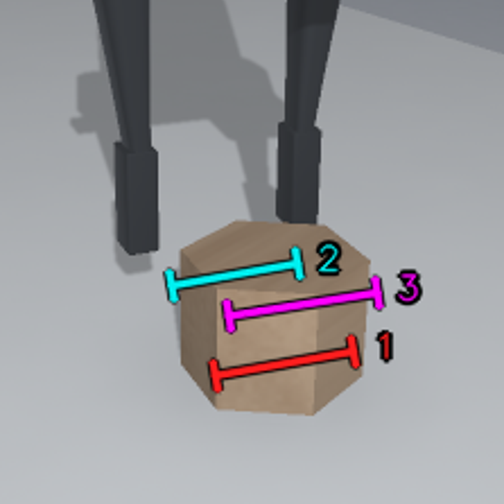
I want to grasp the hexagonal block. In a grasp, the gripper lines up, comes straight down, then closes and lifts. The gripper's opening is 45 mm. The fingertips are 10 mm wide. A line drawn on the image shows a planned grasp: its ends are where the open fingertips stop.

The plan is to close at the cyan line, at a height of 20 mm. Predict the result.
It slips out as the fingers close.
